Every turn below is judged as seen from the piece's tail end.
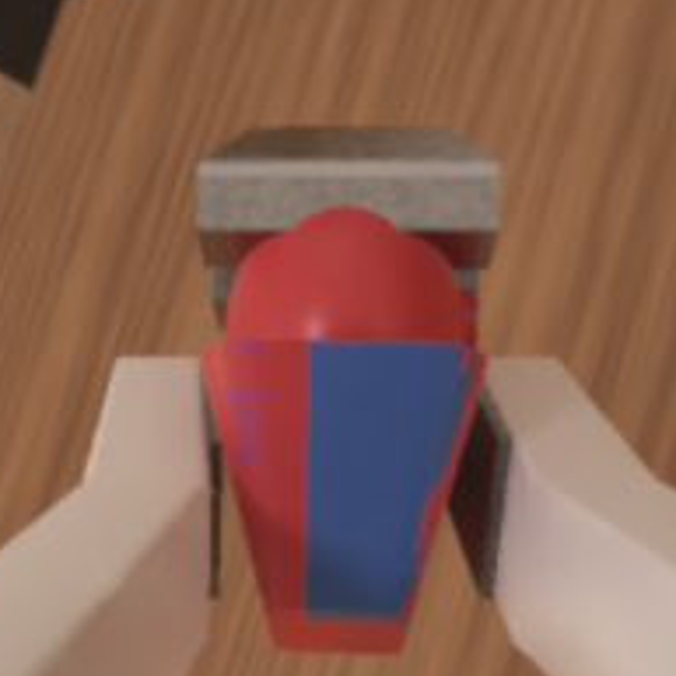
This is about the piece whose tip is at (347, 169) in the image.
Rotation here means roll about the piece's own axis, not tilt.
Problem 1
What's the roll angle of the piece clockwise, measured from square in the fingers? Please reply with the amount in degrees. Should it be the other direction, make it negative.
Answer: -7
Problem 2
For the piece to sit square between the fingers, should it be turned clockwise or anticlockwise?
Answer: Clockwise
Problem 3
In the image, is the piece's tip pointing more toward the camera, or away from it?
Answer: Away
